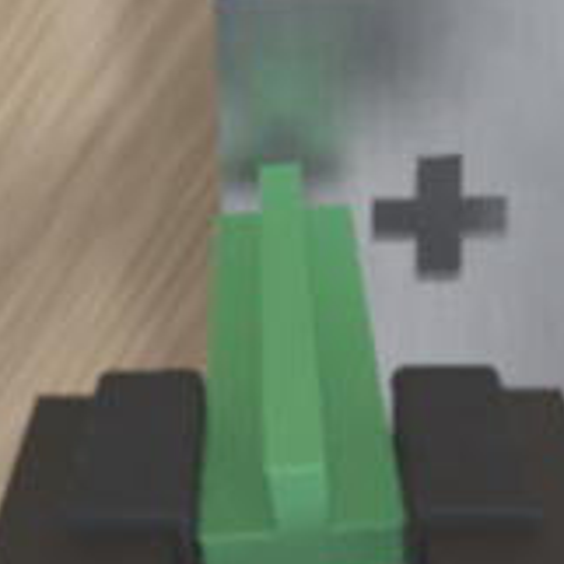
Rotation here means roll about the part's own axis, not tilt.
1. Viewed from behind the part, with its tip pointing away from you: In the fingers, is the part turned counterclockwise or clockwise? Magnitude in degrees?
4 deg counterclockwise

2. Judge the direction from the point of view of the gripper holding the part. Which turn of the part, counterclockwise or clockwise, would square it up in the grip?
Clockwise

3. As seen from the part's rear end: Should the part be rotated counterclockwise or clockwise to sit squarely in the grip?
Clockwise
